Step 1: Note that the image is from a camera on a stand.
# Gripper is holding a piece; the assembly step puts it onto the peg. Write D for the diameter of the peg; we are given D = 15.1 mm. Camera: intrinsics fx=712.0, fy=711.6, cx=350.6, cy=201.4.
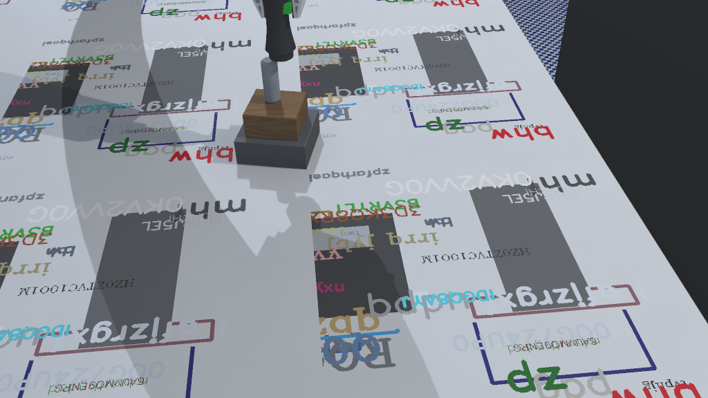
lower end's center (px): [281, 56]
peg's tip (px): [268, 59]
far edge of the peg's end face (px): [268, 56]
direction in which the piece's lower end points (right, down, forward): [0.03, 0.78, 0.63]
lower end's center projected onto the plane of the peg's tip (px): [281, 60]
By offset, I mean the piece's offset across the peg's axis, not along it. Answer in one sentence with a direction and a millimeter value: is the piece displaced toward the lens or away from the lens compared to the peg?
It is displaced 4 mm toward the lens.
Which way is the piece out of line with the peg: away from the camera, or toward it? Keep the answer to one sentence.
It is out of line toward the camera.
